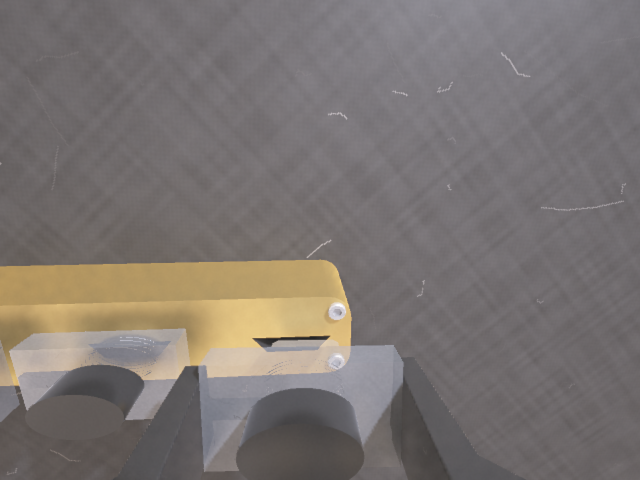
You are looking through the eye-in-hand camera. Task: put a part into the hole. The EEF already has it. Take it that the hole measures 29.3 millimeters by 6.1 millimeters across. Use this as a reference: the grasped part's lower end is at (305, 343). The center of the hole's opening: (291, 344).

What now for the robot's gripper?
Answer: Swing the part's rear end 2° right and 9° away from the camera, pivoting on its tip. Move the part 5.1 mm left and 2.5 mm away from the camera. Then guide it straight in.
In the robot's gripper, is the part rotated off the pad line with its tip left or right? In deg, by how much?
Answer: right, 2°
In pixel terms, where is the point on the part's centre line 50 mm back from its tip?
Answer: (301, 445)
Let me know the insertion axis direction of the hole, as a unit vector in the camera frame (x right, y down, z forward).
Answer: [-0.06, -0.27, 0.96]
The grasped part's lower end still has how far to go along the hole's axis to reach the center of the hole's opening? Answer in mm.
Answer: 3.9 mm
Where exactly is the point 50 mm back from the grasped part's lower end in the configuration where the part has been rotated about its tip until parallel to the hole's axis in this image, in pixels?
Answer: (310, 477)
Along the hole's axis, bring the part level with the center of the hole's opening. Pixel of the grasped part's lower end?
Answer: (305, 337)
